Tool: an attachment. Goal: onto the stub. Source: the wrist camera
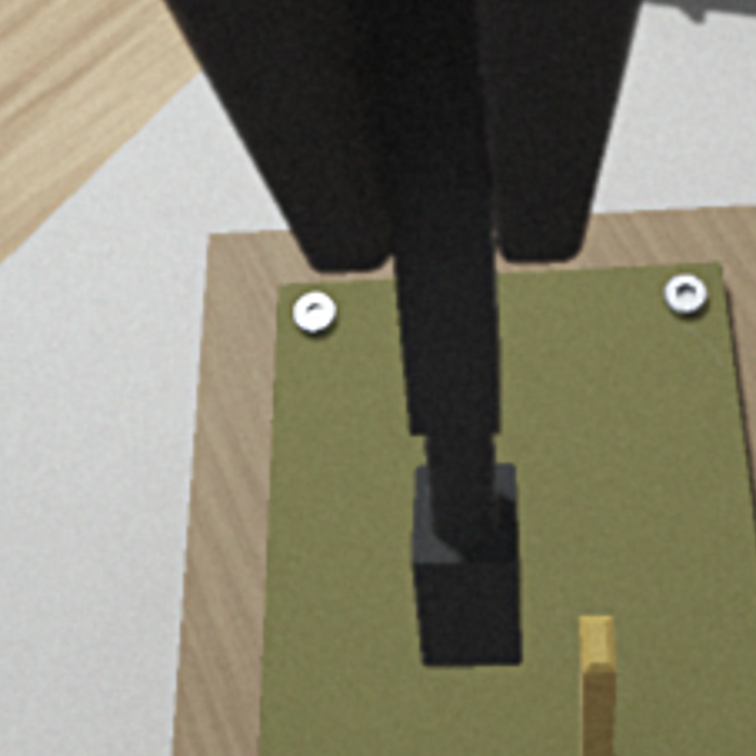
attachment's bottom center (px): (472, 617)
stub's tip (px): (597, 641)
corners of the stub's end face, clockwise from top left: (588, 622), (604, 621), (607, 661), (590, 662)
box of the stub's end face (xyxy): [588, 621, 607, 662]
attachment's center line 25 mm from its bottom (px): (458, 419)
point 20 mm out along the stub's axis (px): (599, 569)
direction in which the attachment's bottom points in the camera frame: [0.06, 0.82, 0.57]
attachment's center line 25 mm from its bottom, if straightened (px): (454, 517)
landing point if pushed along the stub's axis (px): (475, 632)
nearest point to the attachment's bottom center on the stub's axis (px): (598, 627)

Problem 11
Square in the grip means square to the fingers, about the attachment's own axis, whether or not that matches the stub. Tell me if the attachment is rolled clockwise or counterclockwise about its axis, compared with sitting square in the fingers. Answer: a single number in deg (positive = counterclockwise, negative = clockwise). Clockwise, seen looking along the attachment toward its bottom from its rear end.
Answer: -1

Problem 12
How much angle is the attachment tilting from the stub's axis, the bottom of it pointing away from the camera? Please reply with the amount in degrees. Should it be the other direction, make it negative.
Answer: -21

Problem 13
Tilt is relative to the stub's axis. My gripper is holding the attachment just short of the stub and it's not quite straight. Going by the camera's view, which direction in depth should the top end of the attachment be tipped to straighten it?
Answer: Toward the camera

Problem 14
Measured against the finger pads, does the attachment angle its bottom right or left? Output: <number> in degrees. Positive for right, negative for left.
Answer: -1

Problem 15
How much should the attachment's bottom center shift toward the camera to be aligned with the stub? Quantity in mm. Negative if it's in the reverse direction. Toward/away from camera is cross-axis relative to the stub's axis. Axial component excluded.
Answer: +1.7

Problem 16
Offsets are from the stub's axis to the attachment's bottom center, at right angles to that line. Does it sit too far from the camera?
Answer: Yes.

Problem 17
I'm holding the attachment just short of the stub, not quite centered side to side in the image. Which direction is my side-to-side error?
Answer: Leftward.
